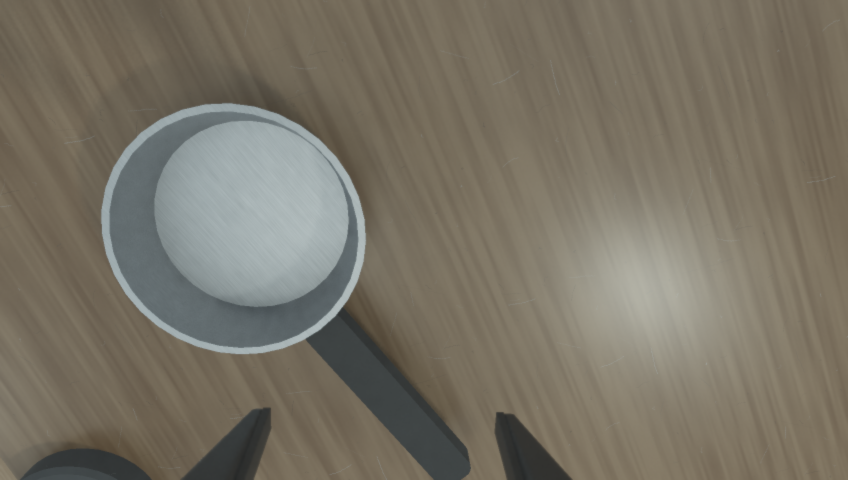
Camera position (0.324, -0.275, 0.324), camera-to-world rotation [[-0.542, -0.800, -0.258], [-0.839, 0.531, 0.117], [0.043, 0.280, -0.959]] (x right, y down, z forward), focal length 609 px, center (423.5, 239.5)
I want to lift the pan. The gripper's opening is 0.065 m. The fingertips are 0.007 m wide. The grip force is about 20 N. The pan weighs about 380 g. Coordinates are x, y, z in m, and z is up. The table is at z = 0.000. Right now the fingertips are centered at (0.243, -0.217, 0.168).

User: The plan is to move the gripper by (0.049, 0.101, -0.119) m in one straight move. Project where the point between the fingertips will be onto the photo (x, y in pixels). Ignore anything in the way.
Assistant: (155, 310)

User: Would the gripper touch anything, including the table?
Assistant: No
